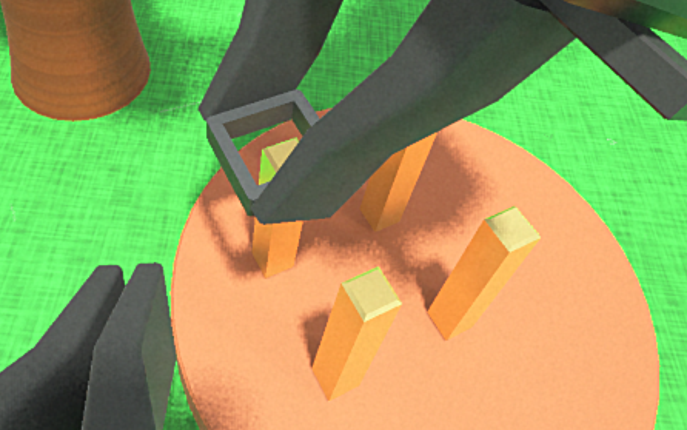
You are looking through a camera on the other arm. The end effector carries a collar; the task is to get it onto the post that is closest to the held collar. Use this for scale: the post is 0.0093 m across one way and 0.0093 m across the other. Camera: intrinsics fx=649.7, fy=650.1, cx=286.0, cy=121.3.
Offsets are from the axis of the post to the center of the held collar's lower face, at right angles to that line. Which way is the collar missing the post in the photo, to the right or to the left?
It's missing it to the left.
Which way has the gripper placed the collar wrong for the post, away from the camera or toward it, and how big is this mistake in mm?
Toward the camera, 2 mm.
